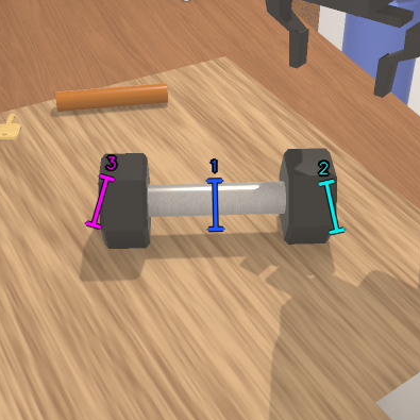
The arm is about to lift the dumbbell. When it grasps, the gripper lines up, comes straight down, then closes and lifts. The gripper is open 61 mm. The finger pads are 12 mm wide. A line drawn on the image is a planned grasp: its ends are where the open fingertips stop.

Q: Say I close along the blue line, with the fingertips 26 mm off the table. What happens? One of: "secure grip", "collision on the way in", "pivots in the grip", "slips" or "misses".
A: secure grip
